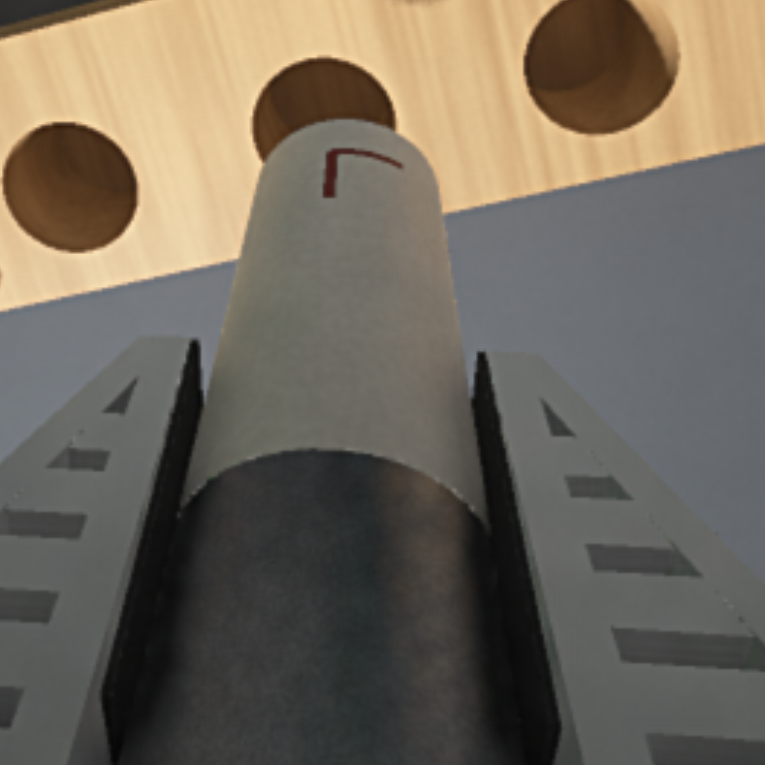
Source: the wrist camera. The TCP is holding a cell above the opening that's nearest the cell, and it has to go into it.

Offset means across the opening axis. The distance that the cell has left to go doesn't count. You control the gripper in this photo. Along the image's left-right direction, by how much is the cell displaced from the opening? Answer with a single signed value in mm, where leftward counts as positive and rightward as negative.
-3.8 mm

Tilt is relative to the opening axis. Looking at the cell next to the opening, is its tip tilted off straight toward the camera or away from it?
Its tip is tilted off toward the camera.

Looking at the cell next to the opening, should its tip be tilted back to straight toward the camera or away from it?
Its tip should be tilted back away from the camera.

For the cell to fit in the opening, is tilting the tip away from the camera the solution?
Yes

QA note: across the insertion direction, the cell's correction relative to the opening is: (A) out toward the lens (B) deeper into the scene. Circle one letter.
B

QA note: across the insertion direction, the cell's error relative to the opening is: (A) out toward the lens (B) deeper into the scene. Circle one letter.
A

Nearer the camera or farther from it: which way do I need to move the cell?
Farther from it.
